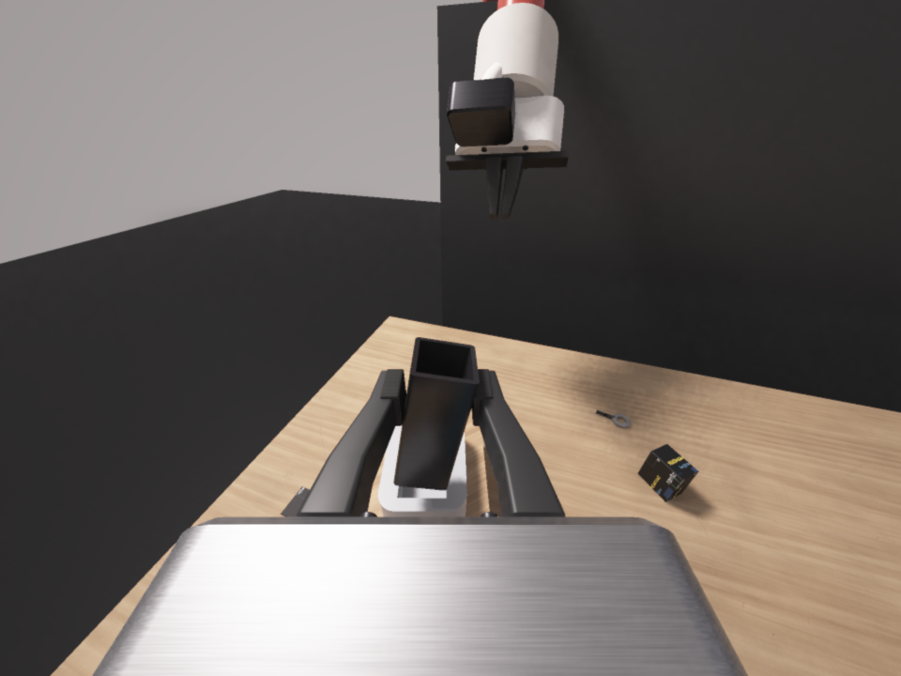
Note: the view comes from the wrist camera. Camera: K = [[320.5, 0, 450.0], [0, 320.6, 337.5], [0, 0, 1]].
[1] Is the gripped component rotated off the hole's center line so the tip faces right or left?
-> Left
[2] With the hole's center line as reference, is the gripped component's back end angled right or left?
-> Right
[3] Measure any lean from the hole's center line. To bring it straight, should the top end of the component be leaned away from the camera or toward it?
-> Lean it 2 degrees toward the camera.
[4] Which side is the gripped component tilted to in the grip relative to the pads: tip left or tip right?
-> Left
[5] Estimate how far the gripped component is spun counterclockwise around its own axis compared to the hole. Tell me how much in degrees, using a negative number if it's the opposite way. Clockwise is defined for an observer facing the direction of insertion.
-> 0
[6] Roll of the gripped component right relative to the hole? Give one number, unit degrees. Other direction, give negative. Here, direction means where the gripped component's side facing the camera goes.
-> 0
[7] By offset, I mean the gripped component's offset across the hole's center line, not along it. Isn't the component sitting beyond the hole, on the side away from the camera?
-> No
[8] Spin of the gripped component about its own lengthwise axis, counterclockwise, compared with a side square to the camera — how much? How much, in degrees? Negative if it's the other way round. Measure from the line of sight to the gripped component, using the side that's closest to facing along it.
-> 7
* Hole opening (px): (423, 475)
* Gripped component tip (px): (422, 464)
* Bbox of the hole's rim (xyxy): [396, 454, 446, 498]
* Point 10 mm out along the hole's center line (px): (422, 466)
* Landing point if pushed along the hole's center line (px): (424, 487)
